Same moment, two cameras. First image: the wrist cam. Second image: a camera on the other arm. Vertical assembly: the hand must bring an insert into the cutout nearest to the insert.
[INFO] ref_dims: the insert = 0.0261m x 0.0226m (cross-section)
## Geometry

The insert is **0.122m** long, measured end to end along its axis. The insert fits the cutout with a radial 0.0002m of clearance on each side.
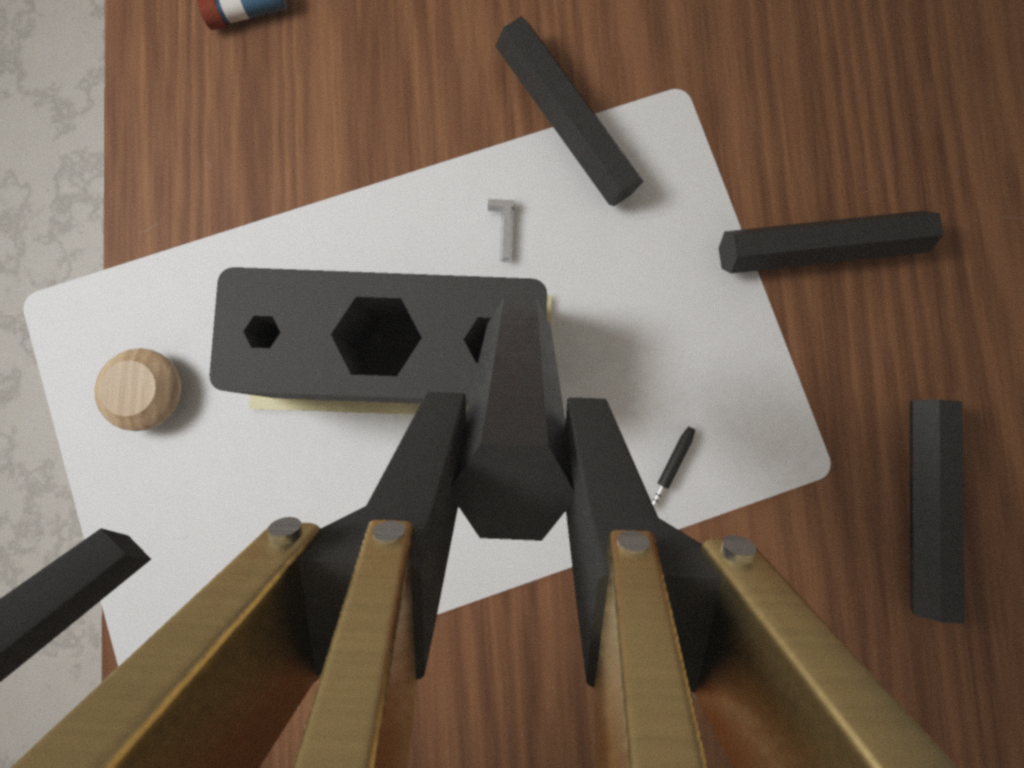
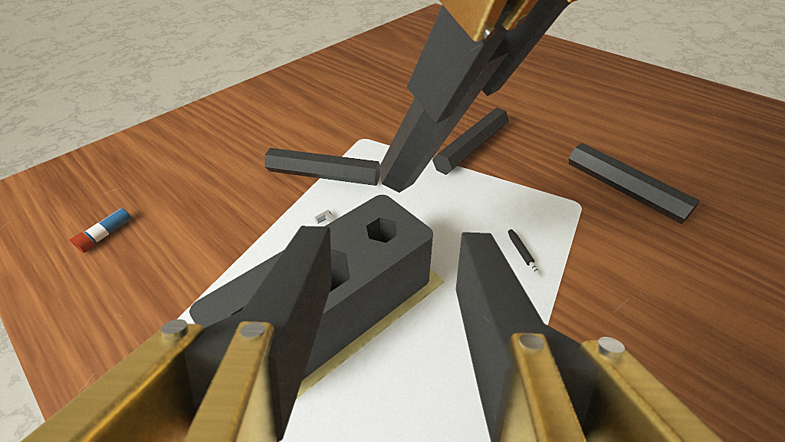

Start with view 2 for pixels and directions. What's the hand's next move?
Swing the insert's tail end 16.4° left and 22.4° to the far side, pivoting on its bottom. Move the insert 10.7 mm left and 7.8 mm to the near side. Then slide it straight in.
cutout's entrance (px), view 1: (490, 340)
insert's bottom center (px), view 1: (519, 325)
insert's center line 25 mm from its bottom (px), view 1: (518, 344)
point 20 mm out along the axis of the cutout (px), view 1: (488, 333)
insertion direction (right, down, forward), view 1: [-0.01, 0.09, 1.00]
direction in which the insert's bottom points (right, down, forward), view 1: [0.02, -0.38, 0.92]
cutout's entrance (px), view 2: (382, 229)
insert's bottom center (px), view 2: (396, 175)
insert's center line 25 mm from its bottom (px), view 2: (407, 156)
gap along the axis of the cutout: 44.8 mm
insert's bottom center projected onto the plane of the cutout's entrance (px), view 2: (396, 221)
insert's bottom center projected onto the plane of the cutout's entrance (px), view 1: (516, 343)
